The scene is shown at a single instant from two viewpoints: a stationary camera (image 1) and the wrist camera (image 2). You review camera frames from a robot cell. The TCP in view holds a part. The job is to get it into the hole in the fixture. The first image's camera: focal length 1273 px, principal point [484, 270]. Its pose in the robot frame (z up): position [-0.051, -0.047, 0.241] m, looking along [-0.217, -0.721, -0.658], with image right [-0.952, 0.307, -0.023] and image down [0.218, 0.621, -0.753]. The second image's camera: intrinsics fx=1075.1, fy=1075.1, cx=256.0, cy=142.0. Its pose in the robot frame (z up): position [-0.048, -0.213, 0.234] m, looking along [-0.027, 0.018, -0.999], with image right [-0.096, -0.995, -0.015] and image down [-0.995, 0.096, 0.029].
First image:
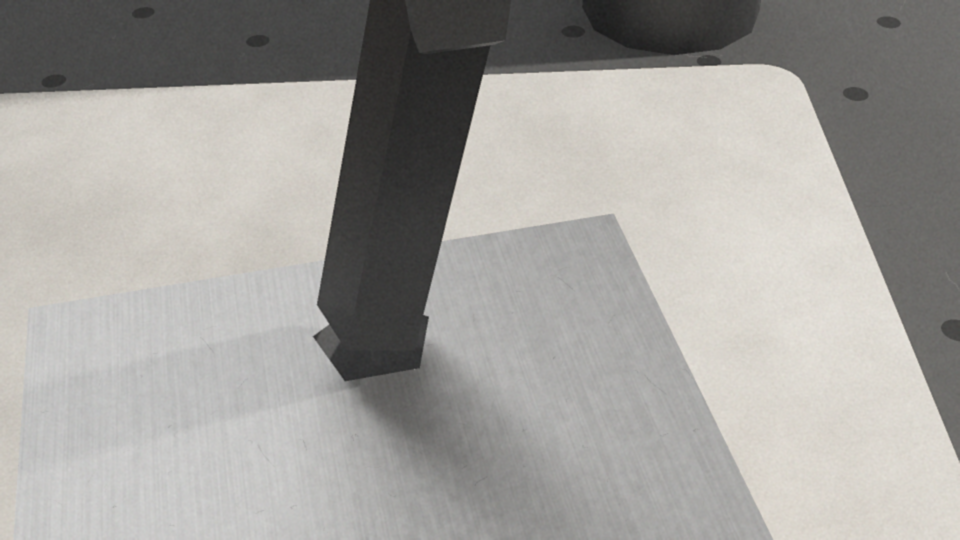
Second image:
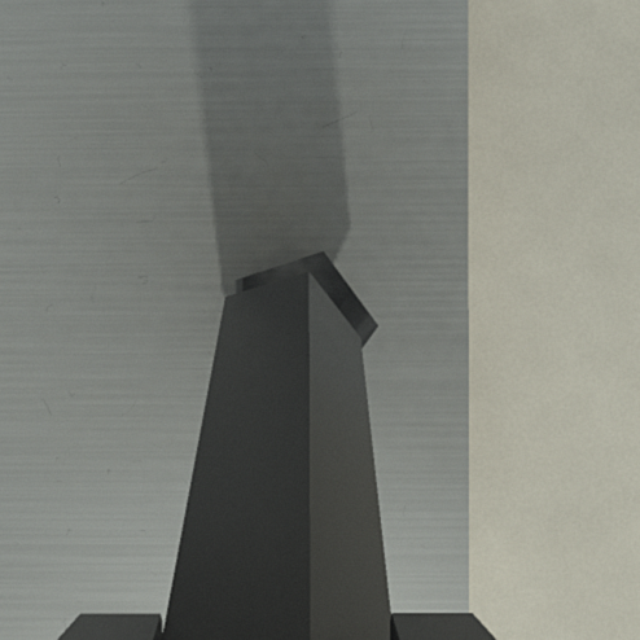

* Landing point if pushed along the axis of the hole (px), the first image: [376, 346]
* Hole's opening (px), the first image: [374, 339]
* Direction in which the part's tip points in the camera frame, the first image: [-0.21, 0.75, 0.63]
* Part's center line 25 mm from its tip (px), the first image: [396, 208]
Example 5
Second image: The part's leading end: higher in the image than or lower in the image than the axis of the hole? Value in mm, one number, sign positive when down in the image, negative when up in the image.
0.1
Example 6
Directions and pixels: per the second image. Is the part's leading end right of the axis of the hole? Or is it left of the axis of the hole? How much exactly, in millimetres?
Left, 2.0 mm
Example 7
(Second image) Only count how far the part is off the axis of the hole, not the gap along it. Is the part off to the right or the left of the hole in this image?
The left
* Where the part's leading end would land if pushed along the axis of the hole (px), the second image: [285, 327]
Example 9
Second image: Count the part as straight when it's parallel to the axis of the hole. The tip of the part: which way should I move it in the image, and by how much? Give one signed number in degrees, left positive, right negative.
2°
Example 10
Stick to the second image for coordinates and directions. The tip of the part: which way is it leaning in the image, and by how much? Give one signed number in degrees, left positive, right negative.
-2°
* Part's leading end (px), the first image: [373, 317]
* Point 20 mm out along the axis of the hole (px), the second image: [303, 357]
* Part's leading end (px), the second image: [286, 337]
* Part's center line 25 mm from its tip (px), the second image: [282, 431]
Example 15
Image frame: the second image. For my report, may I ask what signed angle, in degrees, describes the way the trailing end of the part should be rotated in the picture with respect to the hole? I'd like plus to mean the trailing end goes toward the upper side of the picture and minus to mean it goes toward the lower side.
+13°
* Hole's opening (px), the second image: [299, 326]
